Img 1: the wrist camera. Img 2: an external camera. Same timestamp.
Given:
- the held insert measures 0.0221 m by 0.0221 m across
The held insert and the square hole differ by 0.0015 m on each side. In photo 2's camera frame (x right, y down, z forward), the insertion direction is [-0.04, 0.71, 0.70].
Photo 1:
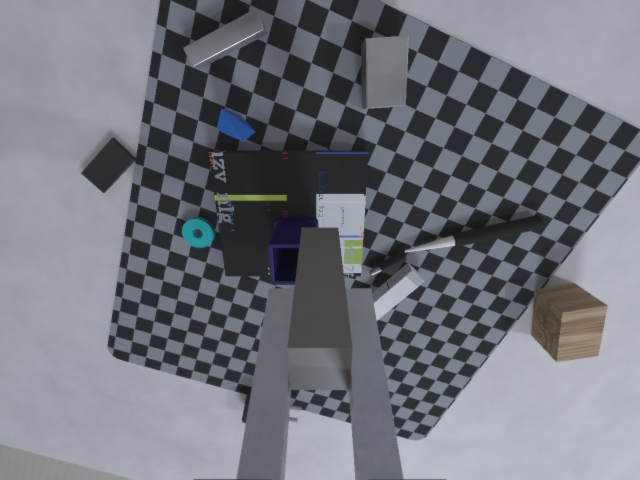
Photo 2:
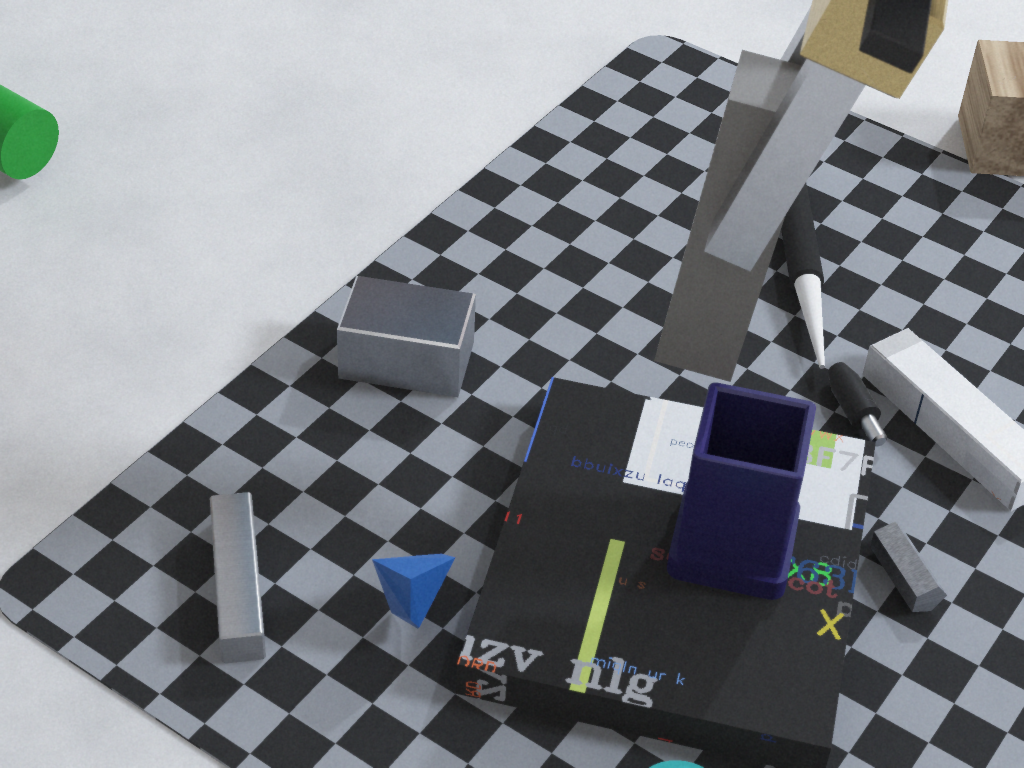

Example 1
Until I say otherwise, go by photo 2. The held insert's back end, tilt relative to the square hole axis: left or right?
right
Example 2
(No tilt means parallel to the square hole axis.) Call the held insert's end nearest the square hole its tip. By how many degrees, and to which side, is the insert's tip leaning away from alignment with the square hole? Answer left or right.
5.9 degrees, left
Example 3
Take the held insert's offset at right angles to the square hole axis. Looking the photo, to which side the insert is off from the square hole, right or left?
Left
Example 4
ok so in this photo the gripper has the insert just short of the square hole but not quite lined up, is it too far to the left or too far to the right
too far to the left
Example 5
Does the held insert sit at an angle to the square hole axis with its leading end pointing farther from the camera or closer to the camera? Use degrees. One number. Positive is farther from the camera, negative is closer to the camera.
0.1
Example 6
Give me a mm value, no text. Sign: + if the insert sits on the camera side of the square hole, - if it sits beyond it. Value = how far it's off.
-19.6
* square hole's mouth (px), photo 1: (292, 265)
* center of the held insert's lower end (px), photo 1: (319, 243)
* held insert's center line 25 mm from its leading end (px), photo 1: (319, 265)
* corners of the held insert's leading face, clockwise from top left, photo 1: (301, 227), (338, 227), (337, 258), (302, 258)
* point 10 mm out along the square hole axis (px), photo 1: (290, 272)
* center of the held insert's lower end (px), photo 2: (698, 345)
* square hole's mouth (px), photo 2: (755, 428)
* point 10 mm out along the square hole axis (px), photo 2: (760, 403)
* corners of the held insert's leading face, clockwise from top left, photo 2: (668, 309), (742, 330), (730, 382), (654, 360)
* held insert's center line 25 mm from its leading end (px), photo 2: (718, 281)
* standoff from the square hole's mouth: 9.3 mm
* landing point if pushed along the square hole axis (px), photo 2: (695, 368)
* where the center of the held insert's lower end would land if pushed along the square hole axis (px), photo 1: (320, 237)
